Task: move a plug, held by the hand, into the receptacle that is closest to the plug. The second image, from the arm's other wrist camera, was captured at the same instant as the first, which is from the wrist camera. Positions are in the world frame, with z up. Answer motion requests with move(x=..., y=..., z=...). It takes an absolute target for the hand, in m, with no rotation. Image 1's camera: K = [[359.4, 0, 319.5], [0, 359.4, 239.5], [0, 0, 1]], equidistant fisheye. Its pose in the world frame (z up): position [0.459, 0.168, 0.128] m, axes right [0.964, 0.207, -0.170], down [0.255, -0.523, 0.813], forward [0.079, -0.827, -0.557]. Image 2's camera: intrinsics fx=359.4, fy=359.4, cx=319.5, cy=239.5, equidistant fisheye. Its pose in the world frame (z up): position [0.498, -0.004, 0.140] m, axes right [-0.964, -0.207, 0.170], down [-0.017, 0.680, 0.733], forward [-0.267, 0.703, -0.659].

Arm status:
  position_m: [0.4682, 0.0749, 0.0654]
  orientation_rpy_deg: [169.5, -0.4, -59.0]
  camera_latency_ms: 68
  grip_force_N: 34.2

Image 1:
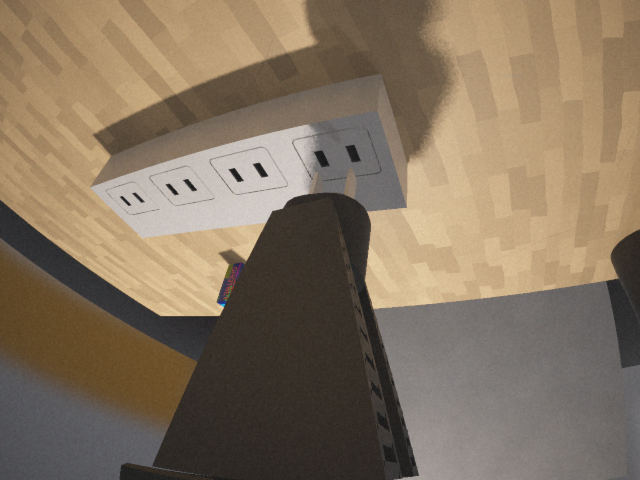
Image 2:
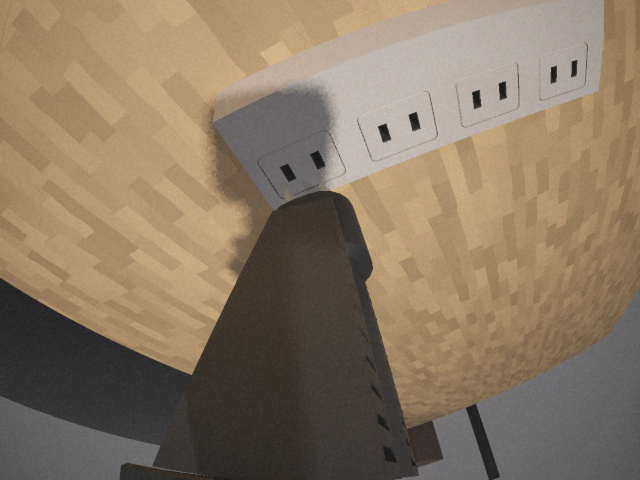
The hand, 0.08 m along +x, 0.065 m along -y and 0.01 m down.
move(x=0.5482, y=0.0099, z=0.0554)
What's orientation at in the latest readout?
[169.5, -0.4, -59.0]
